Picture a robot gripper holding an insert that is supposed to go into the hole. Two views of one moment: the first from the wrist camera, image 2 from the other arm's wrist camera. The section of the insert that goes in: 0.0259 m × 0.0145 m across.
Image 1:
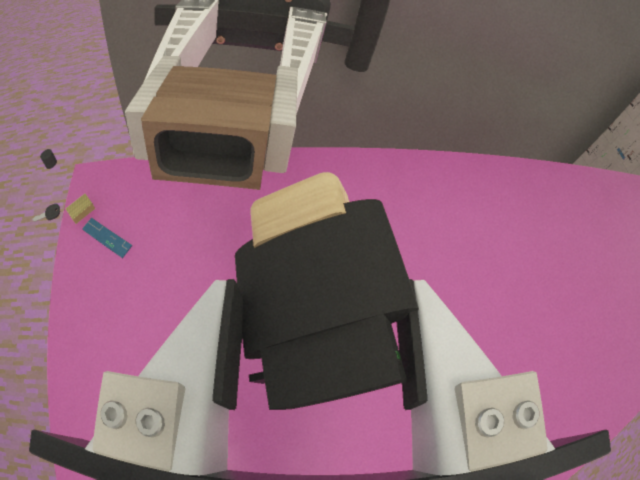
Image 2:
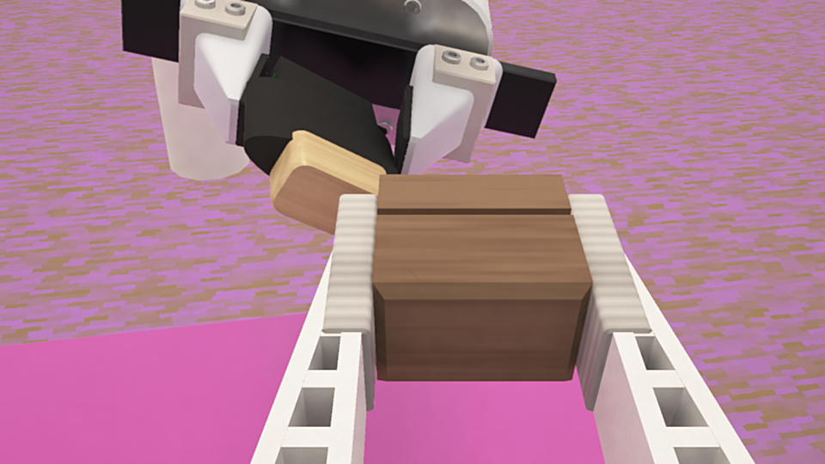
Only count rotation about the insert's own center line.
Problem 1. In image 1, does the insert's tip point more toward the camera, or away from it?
Away

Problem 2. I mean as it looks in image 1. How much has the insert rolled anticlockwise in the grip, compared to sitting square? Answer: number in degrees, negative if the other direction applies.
21

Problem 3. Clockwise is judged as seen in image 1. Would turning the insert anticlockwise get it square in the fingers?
No

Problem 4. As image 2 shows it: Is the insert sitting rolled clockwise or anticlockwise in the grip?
Clockwise
